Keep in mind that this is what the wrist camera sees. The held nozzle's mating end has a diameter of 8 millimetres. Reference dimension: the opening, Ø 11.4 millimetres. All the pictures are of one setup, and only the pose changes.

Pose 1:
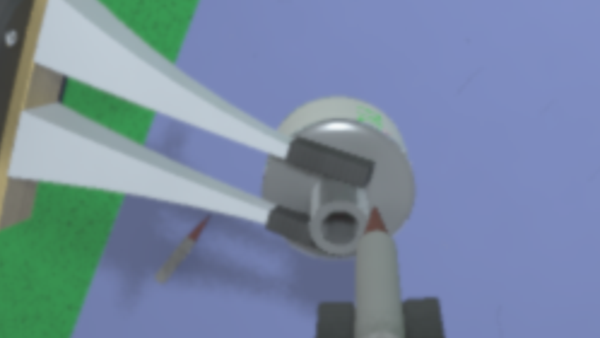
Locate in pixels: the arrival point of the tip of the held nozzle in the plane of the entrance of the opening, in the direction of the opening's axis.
(370,181)

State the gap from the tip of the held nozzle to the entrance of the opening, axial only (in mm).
23.1 mm

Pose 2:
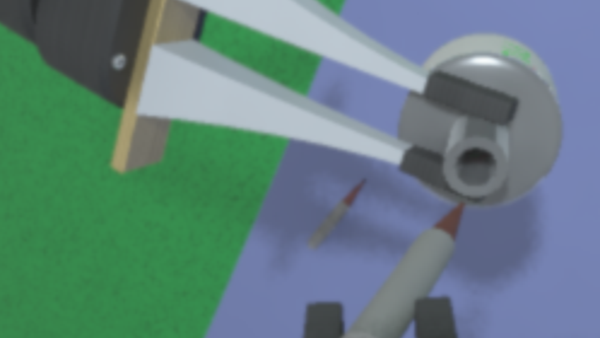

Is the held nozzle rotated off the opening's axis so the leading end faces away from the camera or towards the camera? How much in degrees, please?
towards, 2.2°

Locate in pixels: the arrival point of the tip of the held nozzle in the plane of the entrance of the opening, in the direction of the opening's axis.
(464,190)

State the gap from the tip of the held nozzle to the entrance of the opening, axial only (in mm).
10.6 mm

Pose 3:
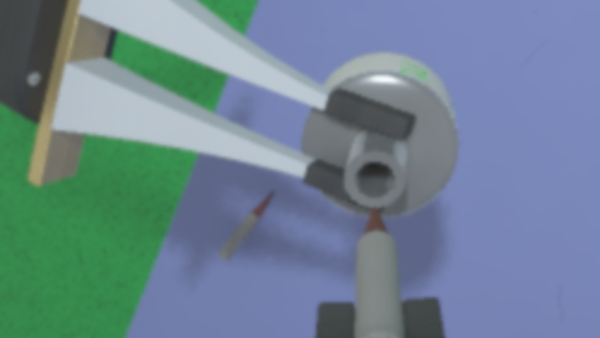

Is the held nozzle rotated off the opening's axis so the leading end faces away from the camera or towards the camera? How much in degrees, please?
away, 0.8°

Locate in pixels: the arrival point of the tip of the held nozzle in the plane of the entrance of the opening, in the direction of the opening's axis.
(378,184)

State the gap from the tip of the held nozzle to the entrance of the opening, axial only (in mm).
19.7 mm

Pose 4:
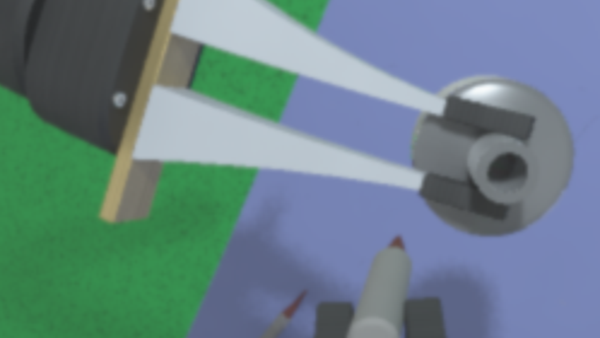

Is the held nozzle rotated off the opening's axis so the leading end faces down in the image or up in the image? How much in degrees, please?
up, 2.4°

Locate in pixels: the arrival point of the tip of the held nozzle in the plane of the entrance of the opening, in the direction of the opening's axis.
(398,232)

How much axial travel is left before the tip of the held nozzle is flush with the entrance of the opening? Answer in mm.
Can't tell exactly when looking along the axis: roughly 0 to 24 mm. A look from the side would settle it.

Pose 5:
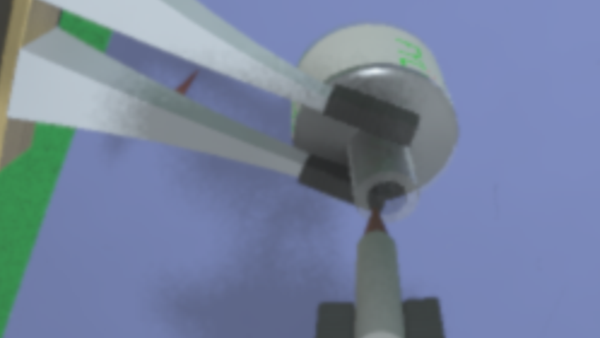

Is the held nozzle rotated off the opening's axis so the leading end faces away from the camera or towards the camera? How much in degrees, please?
away, 15.2°

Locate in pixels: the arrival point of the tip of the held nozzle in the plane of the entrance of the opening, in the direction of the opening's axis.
(372,197)

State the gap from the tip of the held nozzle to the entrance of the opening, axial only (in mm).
5.8 mm

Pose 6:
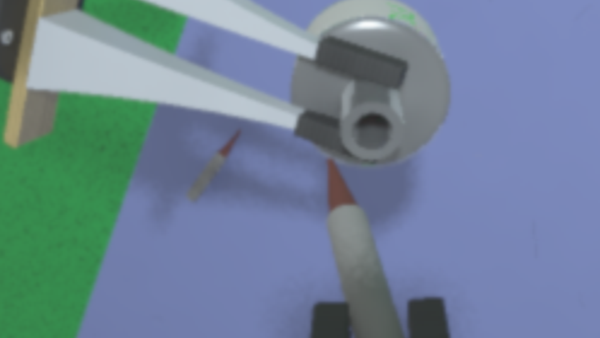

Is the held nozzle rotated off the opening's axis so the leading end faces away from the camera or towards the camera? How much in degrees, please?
towards, 10.4°

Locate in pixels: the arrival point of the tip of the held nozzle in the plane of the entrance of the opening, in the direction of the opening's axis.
(332,132)

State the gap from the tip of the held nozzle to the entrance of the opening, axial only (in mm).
19.7 mm

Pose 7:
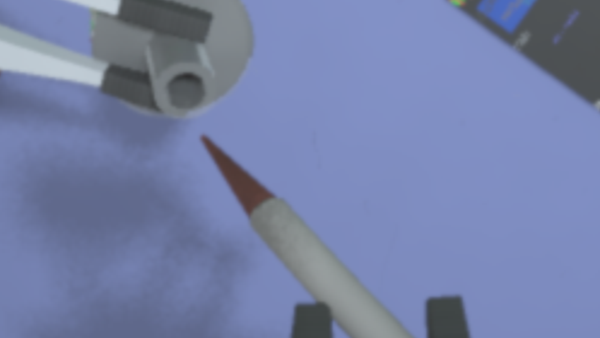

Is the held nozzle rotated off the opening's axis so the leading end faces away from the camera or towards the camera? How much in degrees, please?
towards, 23.7°

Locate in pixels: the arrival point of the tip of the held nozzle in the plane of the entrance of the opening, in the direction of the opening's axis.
(183,72)

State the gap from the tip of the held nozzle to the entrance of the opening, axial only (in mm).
35.4 mm
